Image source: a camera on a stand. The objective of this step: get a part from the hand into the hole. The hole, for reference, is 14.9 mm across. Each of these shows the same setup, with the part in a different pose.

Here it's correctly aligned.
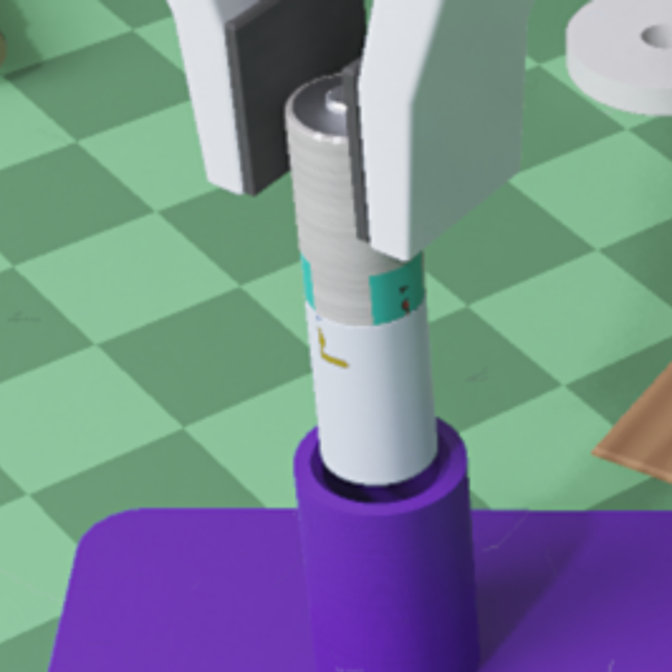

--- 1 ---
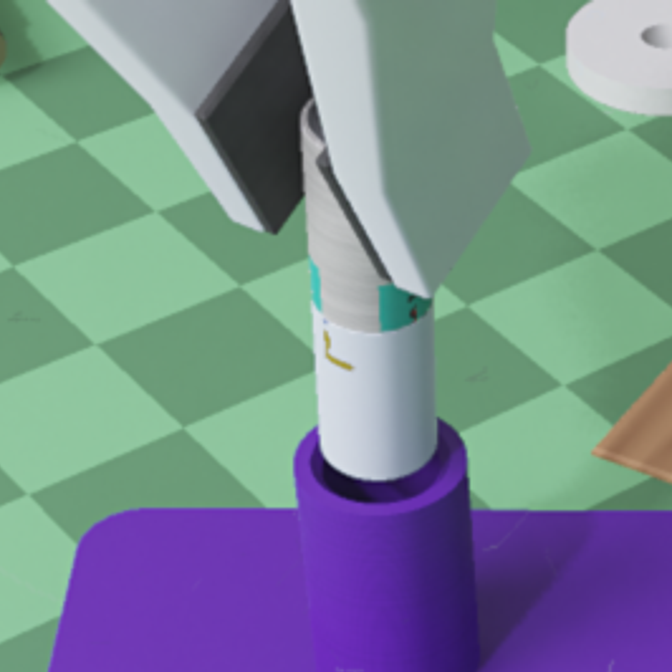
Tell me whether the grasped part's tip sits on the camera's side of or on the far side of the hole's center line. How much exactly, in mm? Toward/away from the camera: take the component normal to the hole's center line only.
0.0 mm
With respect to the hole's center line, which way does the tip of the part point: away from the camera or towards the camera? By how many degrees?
5.1 degrees away
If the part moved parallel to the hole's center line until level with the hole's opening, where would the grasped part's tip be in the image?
(380, 459)

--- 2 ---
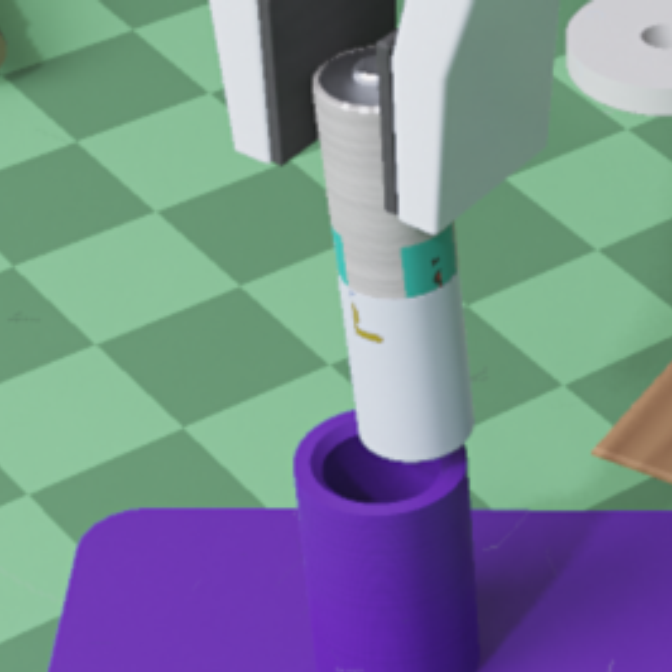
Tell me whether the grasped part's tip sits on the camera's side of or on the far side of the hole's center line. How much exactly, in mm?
1.2 mm to the far side
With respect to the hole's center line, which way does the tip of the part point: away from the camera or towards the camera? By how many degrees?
1.5 degrees towards
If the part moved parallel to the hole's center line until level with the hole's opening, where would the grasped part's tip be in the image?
(419, 450)

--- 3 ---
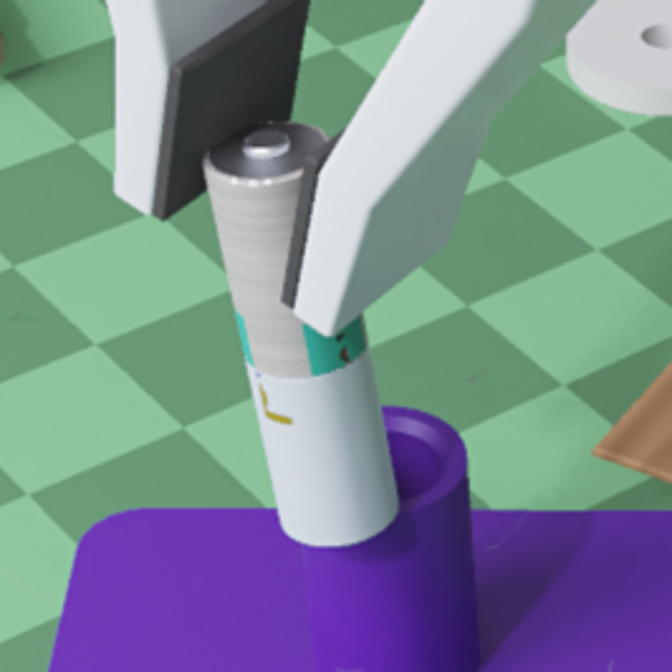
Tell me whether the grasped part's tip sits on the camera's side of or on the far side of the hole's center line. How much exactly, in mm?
10.9 mm to the camera's side
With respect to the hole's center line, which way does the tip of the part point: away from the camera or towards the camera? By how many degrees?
5.0 degrees towards
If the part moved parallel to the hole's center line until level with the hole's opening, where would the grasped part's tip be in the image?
(340, 519)

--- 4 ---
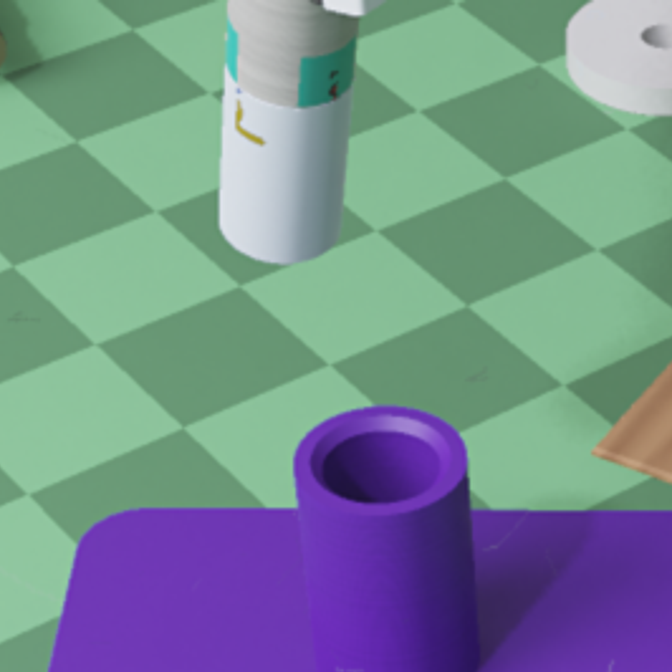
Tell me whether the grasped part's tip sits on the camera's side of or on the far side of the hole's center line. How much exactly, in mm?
7.7 mm to the far side
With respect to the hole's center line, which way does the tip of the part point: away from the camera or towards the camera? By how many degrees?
9.2 degrees away
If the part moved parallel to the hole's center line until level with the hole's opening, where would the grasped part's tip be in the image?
(303, 427)

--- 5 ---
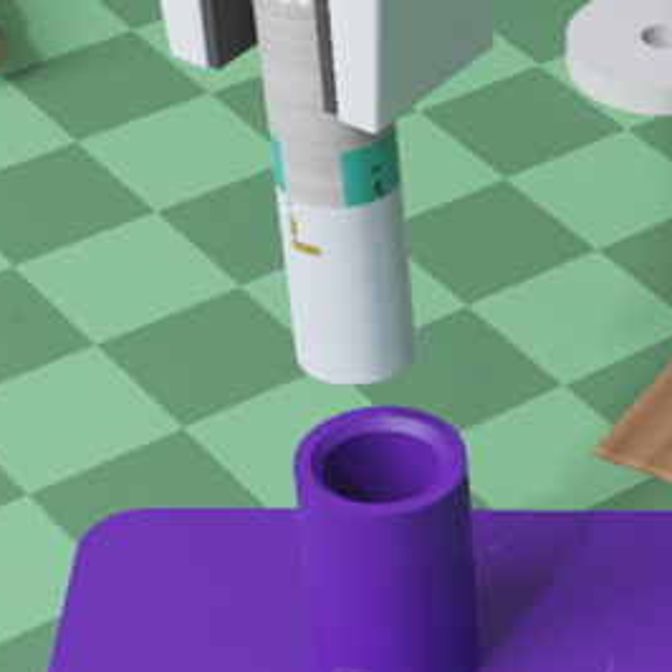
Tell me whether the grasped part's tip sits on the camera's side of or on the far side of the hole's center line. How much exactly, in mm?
0.6 mm to the camera's side
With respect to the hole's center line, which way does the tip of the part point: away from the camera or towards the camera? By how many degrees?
3.9 degrees towards
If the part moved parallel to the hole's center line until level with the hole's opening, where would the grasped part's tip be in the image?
(367, 463)

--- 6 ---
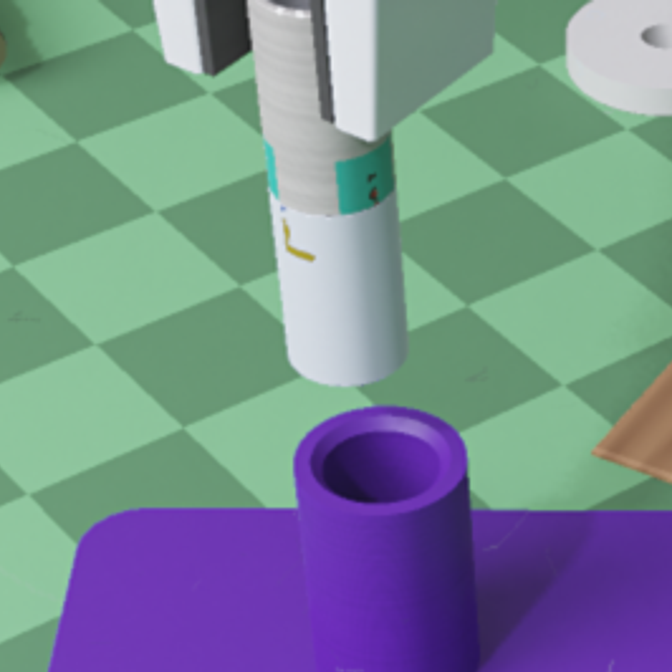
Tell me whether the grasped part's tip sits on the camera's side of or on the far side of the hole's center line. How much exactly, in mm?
3.2 mm to the camera's side
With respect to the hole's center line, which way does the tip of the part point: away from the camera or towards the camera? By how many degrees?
0.1 degrees away
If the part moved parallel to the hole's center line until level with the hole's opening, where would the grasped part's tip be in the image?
(361, 477)
